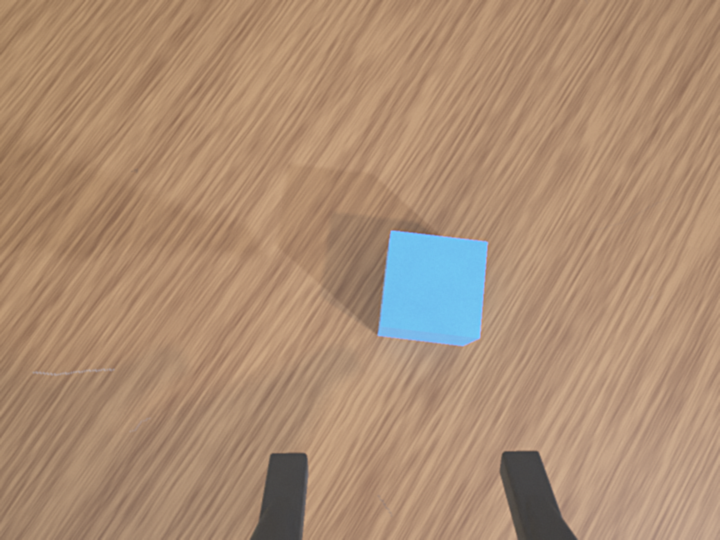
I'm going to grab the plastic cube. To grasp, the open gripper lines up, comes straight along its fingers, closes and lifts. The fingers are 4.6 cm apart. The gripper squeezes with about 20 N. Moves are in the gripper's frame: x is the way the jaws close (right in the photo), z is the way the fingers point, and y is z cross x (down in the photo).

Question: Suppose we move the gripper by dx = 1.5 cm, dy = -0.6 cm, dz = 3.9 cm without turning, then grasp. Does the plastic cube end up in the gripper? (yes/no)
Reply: no
